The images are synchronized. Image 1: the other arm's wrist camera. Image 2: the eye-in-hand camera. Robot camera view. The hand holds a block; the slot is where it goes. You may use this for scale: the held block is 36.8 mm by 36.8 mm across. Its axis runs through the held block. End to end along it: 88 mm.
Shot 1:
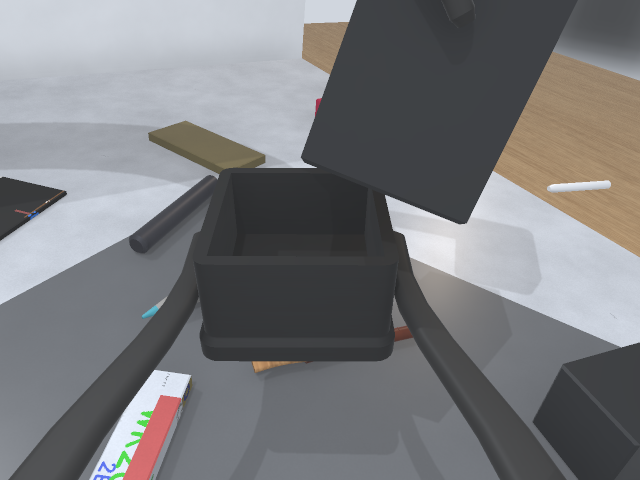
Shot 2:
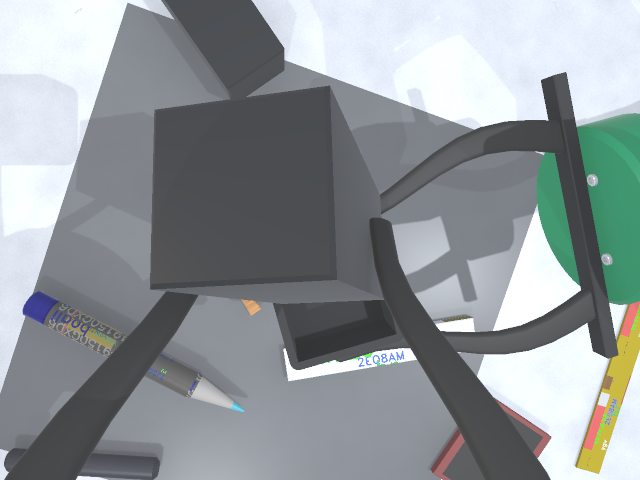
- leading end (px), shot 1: (383, 178)
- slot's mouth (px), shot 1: (298, 209)
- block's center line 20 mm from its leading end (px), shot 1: (417, 97)
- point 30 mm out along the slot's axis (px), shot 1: (296, 94)
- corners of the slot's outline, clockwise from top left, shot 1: (231, 172), (369, 173), (384, 256), (206, 255)
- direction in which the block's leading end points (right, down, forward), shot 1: [-0.35, 0.88, 0.33]
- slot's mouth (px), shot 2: (334, 299)
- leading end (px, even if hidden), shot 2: (331, 250)
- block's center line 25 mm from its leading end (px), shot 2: (315, 239)
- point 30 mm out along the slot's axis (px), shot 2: (346, 321)
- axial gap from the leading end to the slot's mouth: 10.7 mm
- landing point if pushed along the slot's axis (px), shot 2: (328, 246)
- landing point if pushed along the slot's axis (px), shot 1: (379, 215)
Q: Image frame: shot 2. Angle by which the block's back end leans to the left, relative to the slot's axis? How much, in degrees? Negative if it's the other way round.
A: 18
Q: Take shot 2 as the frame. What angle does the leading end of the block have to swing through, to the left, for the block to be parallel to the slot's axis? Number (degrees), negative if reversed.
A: 18
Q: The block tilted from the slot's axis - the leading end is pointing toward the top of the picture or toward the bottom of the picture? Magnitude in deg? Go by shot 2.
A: down, 16°
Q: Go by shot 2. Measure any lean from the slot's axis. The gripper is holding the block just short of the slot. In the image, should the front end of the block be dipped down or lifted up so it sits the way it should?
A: up
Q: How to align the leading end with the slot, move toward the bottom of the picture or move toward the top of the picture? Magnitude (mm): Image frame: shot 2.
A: down, 20.8 mm
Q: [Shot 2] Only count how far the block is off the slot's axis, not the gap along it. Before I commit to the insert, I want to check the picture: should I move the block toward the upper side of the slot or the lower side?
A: Move it toward the lower side in the picture.
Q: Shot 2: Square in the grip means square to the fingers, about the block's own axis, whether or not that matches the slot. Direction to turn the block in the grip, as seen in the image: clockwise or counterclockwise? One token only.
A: clockwise
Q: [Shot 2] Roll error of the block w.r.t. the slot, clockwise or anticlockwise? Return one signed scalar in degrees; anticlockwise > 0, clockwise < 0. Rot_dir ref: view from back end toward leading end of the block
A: -12
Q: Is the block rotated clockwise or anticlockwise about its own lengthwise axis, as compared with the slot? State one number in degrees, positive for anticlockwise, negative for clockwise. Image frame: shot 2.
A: -12
